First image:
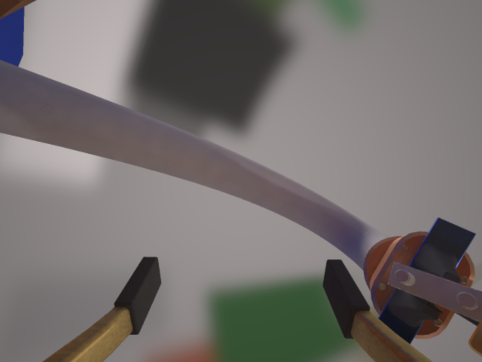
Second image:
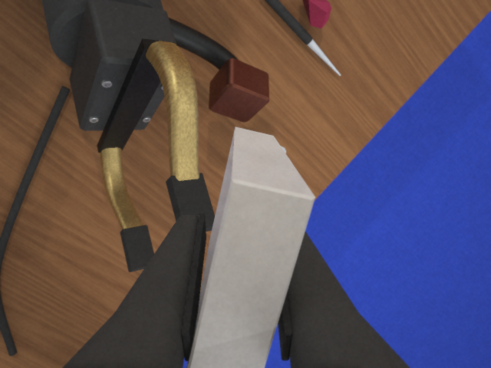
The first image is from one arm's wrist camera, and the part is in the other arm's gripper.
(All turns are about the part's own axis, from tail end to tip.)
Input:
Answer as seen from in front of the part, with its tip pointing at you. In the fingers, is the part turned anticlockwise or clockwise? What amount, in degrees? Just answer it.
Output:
13° anticlockwise
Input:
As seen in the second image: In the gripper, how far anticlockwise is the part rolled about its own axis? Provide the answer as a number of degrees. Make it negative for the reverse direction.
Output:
-13
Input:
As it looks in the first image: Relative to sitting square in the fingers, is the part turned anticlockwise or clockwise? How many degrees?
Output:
13° anticlockwise
